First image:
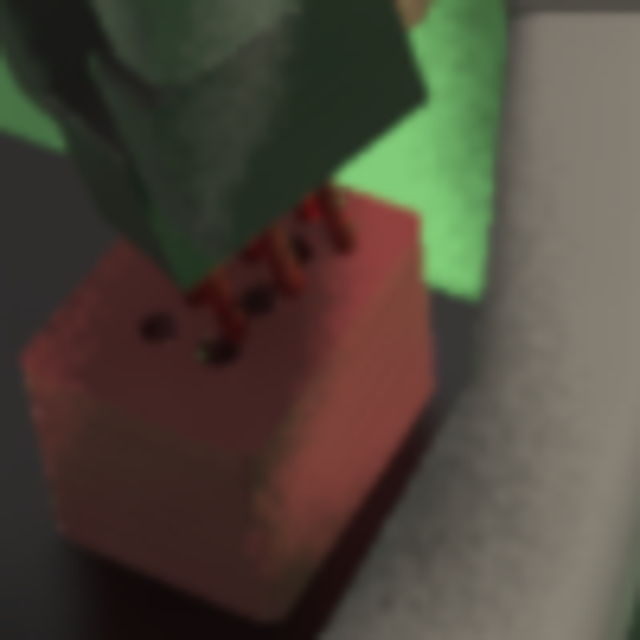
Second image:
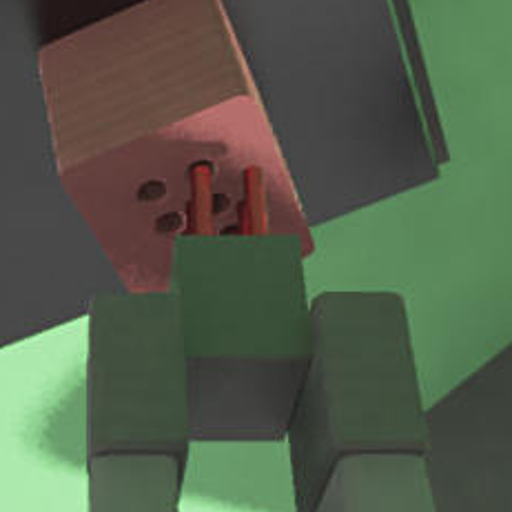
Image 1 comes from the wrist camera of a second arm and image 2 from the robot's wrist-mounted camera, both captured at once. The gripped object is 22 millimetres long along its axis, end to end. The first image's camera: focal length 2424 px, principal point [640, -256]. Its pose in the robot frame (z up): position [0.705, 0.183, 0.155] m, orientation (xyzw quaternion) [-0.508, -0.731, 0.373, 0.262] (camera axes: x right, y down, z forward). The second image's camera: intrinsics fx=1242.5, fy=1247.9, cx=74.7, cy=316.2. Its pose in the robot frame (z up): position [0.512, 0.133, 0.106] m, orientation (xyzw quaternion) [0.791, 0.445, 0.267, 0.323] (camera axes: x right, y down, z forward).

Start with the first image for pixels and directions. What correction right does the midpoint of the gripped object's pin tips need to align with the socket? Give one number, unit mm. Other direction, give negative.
-3.4

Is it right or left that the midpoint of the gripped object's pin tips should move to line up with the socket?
Left

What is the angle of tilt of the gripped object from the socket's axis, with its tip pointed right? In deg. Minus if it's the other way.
11.6

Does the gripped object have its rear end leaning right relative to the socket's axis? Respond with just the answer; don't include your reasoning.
No

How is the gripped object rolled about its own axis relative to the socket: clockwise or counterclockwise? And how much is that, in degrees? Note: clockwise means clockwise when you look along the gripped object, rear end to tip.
Clockwise, 23.2 degrees

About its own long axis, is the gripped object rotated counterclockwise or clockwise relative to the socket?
Clockwise

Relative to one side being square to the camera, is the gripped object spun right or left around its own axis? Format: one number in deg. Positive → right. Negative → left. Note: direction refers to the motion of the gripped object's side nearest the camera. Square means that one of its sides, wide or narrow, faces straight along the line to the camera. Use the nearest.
18.2
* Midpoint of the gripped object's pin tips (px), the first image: [273, 272]
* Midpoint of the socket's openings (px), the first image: [228, 287]
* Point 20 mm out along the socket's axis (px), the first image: [200, 89]
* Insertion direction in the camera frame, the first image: [0.00, 0.81, 0.58]
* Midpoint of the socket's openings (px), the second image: [194, 215]
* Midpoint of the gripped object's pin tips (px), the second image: [220, 204]
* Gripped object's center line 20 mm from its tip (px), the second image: [235, 381]
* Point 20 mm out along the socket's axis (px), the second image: [237, 368]
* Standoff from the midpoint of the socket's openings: 1.5 mm
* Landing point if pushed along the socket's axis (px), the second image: [217, 194]
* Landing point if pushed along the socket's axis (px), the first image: [275, 285]
